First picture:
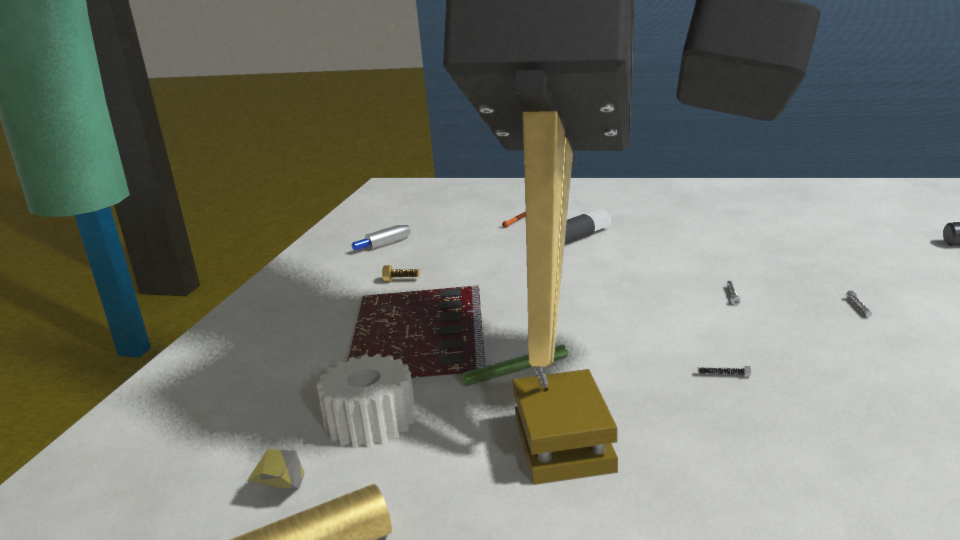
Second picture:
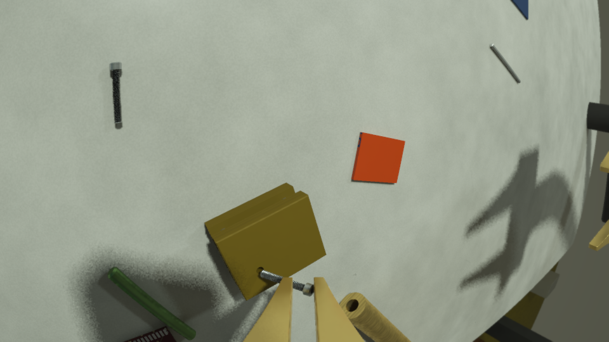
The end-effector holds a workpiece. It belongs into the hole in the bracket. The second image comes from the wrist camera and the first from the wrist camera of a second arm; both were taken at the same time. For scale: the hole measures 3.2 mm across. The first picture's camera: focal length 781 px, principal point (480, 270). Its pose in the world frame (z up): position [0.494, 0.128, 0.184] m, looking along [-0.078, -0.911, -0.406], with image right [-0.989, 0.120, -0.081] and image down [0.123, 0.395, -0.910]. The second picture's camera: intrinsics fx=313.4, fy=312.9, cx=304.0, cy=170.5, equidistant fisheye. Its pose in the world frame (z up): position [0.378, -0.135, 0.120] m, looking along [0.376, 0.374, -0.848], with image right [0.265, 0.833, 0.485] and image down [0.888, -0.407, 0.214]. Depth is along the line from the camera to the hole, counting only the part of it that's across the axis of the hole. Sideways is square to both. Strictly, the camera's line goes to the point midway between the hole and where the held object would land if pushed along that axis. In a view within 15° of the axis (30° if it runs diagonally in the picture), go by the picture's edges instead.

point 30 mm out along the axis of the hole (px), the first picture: (540, 319)
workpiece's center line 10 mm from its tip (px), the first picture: (540, 372)
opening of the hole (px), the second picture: (260, 270)
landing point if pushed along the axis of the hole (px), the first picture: (544, 389)
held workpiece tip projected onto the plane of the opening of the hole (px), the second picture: (260, 270)
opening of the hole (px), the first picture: (544, 389)
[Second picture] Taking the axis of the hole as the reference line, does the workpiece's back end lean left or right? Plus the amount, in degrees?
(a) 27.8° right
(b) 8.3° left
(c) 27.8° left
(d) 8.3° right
a
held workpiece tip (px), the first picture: (544, 384)
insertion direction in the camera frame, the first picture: [0.08, 0.91, 0.41]
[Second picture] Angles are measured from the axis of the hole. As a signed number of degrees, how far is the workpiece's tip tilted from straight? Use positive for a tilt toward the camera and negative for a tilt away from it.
+18.8°
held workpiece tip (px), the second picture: (262, 273)
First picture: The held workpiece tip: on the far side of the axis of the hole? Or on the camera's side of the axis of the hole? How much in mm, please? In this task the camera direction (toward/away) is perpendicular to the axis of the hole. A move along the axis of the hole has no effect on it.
0 mm
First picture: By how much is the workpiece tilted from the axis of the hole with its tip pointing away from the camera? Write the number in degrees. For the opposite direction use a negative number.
32.6
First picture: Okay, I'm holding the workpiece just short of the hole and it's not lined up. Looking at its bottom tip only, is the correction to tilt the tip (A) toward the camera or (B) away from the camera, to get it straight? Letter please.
A
